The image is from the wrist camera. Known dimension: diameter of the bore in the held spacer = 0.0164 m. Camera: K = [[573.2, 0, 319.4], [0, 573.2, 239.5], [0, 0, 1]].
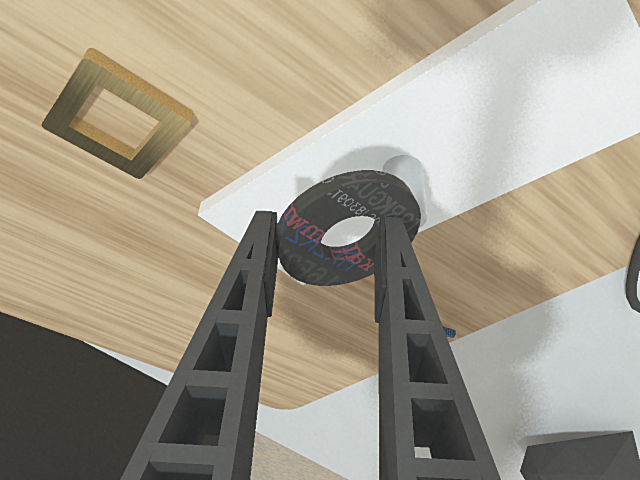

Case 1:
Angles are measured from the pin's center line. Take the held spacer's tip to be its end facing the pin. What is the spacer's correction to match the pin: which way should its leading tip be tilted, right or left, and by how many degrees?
Right, 19 degrees
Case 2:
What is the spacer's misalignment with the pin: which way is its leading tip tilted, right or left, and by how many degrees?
Left, 19 degrees
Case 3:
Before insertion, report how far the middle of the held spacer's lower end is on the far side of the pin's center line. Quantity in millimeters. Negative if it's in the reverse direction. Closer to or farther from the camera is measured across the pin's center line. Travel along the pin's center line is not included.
-9
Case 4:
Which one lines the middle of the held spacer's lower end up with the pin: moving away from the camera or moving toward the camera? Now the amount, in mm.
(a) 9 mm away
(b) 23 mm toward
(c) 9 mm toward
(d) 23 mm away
a
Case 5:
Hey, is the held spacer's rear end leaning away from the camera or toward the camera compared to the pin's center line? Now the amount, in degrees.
1° toward
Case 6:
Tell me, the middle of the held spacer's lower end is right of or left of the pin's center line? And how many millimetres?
16 mm left
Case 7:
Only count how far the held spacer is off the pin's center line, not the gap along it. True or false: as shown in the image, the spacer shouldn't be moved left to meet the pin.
True
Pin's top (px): (405, 218)
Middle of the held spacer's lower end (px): (345, 225)
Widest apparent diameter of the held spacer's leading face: 146 px
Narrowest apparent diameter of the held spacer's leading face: 93 px
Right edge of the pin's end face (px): (427, 218)
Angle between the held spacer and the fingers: 19°
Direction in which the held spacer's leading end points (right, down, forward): [-0.28, -0.73, 0.63]
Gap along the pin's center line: 9 mm
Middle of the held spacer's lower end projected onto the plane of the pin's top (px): (346, 199)
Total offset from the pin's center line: 18 mm
